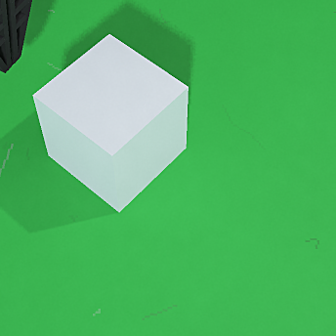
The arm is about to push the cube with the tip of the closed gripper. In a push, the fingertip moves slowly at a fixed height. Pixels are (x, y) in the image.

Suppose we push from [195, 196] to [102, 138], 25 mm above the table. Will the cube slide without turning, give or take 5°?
No
